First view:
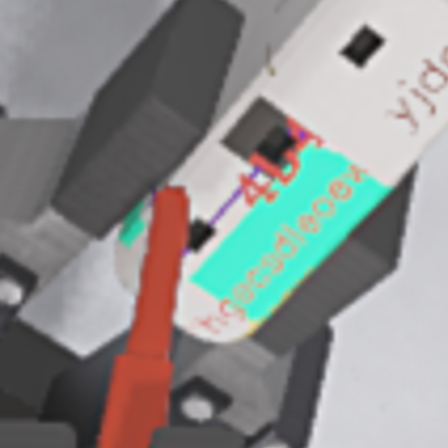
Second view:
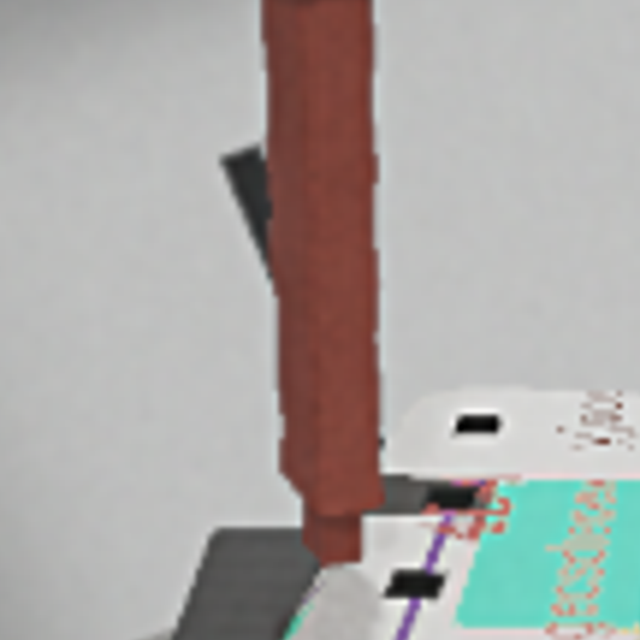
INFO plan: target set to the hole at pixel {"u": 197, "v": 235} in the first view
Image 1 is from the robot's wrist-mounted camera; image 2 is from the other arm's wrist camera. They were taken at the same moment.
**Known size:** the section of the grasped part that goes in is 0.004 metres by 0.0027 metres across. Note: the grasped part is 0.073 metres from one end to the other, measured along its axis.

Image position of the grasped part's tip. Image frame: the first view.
x=174, y=198
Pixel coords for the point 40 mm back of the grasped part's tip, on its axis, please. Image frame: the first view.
x=138, y=411
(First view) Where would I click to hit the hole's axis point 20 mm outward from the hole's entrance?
x=185, y=323
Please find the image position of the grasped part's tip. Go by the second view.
x=333, y=552
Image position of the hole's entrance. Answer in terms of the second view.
x=416, y=584
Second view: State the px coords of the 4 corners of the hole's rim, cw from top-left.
x=396, y=570, x=446, y=571, x=437, y=599, x=384, y=597
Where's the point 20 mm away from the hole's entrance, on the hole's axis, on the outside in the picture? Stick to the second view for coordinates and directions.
x=405, y=274
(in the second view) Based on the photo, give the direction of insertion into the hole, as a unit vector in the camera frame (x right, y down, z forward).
[-0.01, 0.93, 0.37]
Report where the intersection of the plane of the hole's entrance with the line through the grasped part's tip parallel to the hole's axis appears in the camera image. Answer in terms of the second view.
x=333, y=564
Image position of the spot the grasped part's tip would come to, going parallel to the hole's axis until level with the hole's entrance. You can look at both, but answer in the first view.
x=174, y=194
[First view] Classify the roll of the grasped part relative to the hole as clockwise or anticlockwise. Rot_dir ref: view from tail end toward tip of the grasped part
anticlockwise
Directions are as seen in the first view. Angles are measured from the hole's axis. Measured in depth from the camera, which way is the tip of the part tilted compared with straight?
Toward the camera
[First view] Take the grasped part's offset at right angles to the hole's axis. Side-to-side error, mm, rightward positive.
-3.6 mm
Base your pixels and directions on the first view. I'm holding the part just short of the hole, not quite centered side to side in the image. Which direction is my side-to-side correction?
Rightward.
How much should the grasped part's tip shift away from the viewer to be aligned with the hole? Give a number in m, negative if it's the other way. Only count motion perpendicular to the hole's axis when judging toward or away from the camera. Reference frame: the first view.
0.0055
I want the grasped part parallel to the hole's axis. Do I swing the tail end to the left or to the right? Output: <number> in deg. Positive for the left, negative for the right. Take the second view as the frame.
1.1
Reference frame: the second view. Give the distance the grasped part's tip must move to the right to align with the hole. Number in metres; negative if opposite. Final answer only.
0.0052
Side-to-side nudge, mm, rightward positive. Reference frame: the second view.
5.2 mm
